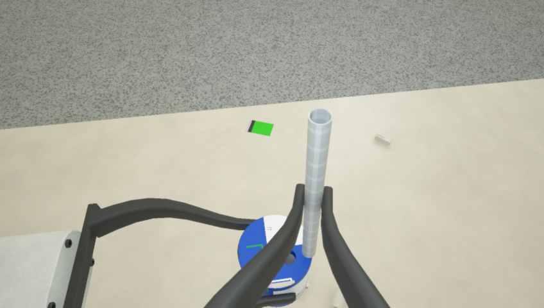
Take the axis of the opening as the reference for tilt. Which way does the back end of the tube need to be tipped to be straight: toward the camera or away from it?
The back end needs to be tipped toward the camera.

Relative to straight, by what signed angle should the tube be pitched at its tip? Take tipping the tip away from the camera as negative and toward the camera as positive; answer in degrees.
-2°

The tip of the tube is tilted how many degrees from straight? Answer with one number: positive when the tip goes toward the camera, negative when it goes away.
+2°

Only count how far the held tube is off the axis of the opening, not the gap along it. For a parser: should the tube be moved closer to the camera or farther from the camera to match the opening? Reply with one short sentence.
It should be moved closer to the camera.

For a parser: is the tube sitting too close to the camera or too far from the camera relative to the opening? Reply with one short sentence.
It is too far from the camera.

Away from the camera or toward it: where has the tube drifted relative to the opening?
Away from it

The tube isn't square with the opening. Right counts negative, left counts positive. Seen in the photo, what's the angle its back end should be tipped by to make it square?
-2°

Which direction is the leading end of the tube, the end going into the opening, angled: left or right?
right

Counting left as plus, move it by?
10.9 mm

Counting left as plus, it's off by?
-10.9 mm

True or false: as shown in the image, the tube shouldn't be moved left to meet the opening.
False
